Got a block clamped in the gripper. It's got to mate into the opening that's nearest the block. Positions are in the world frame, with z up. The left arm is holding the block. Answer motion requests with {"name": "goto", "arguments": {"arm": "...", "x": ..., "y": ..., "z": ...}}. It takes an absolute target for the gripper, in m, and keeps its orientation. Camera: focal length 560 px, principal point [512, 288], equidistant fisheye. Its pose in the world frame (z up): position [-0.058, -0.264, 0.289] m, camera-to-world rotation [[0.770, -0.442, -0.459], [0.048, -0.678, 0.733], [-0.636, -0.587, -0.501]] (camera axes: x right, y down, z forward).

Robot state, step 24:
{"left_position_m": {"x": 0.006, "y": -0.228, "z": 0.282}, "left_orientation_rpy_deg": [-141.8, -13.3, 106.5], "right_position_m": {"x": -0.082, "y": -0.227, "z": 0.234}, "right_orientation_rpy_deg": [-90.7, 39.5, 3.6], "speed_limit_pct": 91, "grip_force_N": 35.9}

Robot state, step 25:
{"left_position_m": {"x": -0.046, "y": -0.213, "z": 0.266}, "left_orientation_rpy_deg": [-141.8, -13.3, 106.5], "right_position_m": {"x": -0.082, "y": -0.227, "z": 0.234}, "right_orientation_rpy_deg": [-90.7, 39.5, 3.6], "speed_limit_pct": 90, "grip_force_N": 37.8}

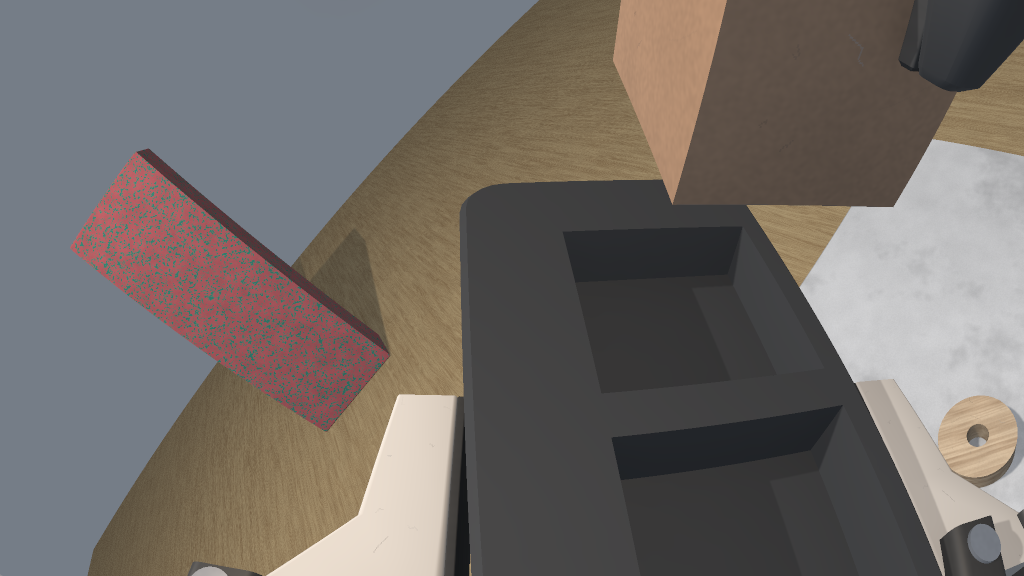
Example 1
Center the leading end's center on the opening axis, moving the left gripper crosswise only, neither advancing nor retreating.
{"name": "goto", "arguments": {"arm": "left", "x": -0.049, "y": -0.217, "z": 0.268}}

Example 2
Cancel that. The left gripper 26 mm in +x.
{"name": "goto", "arguments": {"arm": "left", "x": -0.020, "y": -0.213, "z": 0.266}}
